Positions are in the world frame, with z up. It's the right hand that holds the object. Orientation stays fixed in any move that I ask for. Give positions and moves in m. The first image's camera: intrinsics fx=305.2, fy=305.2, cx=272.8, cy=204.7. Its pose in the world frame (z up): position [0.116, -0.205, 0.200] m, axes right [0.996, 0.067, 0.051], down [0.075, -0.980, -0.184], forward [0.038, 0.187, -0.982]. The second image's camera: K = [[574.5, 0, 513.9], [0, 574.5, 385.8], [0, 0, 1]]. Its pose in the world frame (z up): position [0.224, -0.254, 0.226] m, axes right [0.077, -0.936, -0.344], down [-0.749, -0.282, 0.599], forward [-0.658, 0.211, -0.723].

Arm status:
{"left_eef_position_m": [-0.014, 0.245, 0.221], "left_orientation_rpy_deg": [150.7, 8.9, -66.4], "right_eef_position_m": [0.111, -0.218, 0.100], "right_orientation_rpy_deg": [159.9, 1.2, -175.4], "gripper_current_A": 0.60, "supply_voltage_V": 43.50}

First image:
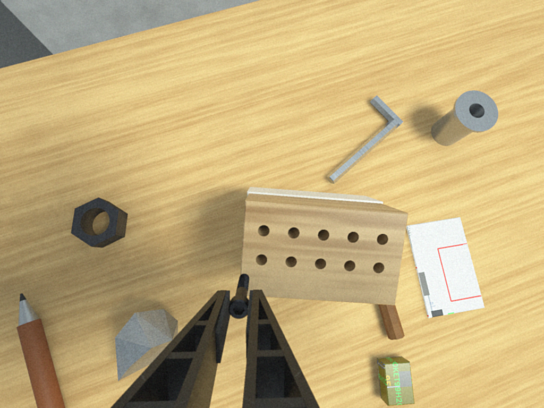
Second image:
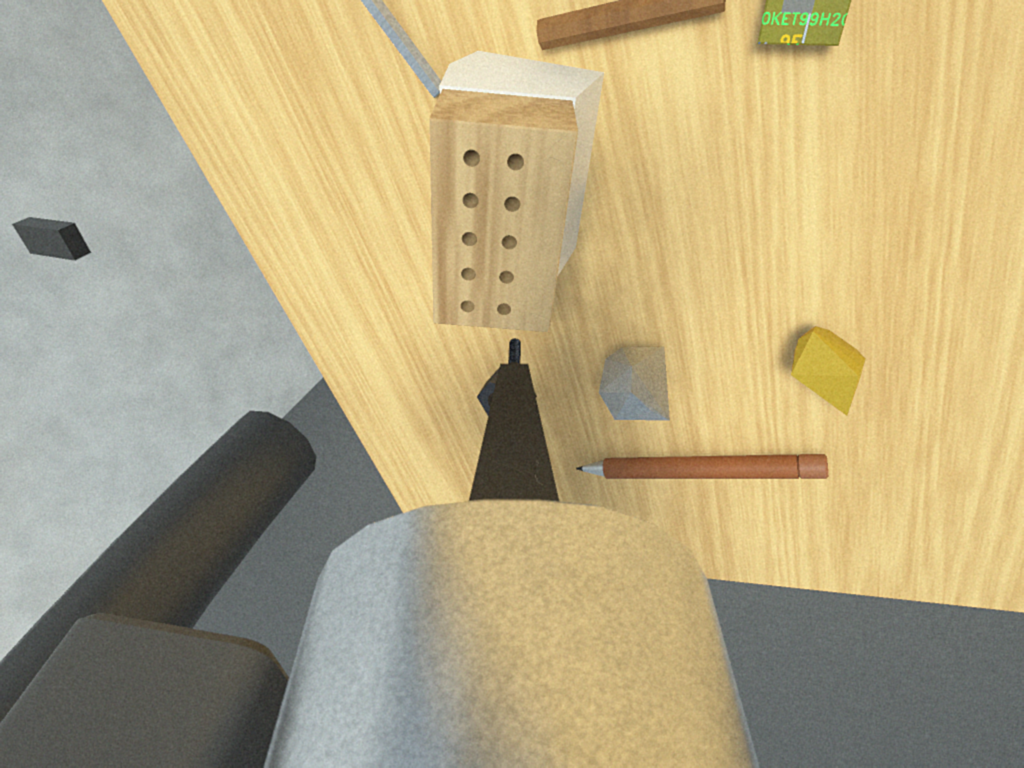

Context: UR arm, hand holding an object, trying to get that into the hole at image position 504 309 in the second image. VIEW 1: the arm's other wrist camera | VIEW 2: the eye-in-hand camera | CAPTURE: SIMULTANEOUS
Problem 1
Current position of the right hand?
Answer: [0.111, -0.218, 0.100]

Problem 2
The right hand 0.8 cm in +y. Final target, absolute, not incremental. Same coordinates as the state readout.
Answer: [0.111, -0.210, 0.100]

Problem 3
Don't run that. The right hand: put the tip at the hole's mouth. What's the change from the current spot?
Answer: [0.006, 0.007, -0.008]

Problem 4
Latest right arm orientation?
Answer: [159.9, 1.2, -175.4]
